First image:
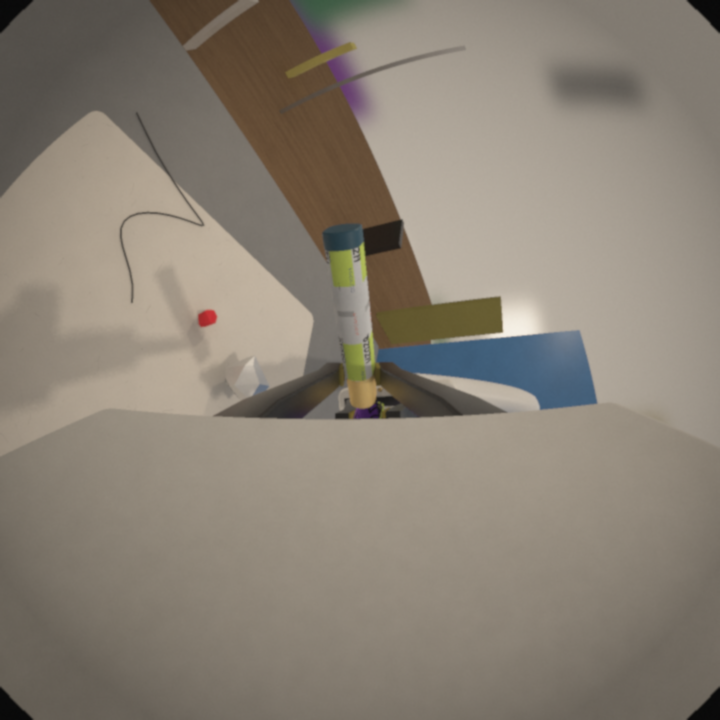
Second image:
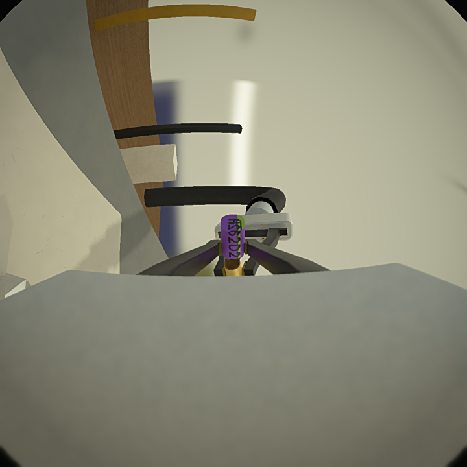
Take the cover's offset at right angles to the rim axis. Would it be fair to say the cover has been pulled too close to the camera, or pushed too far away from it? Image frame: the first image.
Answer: pulled

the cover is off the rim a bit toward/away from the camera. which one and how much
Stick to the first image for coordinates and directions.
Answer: toward, 3 mm

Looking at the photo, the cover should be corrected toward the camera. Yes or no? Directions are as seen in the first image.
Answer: No

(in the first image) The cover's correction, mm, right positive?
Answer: -2 mm

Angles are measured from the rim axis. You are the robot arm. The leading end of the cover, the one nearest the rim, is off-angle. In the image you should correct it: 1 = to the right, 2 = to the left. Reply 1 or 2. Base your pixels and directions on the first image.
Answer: 1

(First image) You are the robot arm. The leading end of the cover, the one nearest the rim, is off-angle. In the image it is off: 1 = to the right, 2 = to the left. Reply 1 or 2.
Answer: 2

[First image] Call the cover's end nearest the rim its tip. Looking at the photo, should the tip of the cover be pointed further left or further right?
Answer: It should be pointed further right.

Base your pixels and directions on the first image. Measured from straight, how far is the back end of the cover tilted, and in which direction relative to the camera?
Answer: 9°, toward the camera

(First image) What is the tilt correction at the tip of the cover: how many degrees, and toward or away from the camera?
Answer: 9° toward the camera
